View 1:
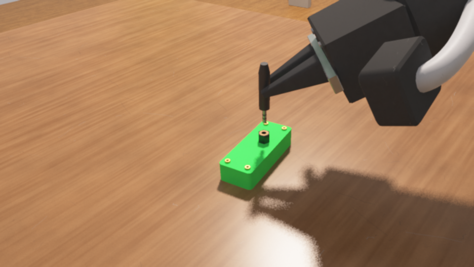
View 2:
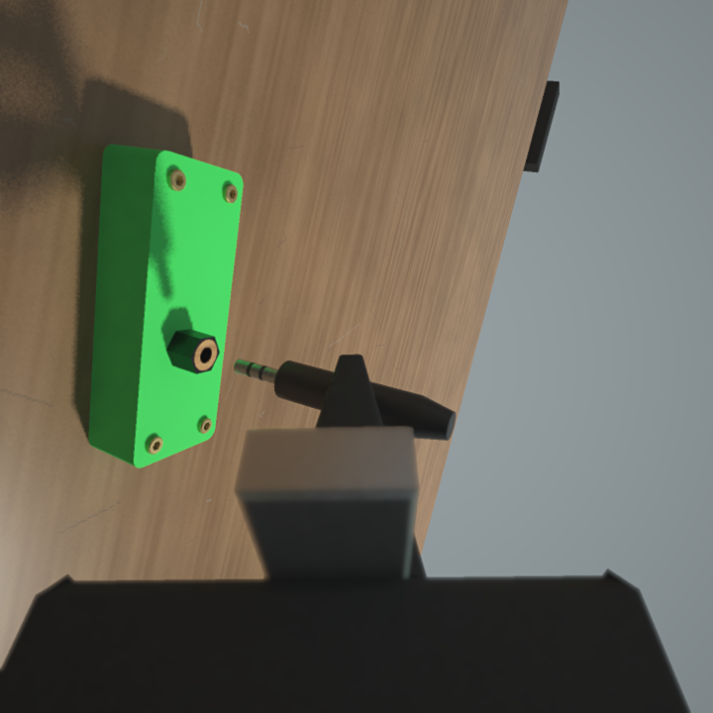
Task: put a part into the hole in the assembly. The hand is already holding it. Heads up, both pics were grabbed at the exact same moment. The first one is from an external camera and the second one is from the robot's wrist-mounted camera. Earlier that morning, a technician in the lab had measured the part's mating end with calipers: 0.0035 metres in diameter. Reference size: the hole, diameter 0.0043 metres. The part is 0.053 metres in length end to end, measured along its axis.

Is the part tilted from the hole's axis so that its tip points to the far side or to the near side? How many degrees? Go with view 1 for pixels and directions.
far side, 3°

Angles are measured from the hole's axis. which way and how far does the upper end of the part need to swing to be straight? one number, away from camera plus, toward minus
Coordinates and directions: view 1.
+3°

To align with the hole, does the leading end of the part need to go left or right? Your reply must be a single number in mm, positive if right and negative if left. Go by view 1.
-0.6

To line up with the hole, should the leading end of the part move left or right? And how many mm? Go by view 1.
left, 0.6 mm
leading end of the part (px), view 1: [264, 122]
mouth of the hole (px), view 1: [263, 132]
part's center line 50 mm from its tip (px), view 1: [264, 66]
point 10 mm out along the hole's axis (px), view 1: [263, 122]
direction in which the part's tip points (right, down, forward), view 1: [0.04, 0.82, 0.57]
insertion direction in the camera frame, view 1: [0.04, 0.84, 0.53]
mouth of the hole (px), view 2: [205, 355]
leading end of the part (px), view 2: [236, 365]
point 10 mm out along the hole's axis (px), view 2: [238, 365]
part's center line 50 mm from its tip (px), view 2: [438, 422]
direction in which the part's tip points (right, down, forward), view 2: [-0.89, -0.22, 0.41]
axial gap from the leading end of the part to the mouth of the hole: 10.2 mm
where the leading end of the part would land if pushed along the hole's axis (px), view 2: [203, 354]
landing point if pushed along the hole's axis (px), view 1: [264, 133]

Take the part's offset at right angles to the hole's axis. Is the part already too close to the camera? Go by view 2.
Yes

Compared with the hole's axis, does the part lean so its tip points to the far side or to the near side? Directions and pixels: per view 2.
far side

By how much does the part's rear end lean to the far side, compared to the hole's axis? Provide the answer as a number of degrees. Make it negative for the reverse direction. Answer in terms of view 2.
-2
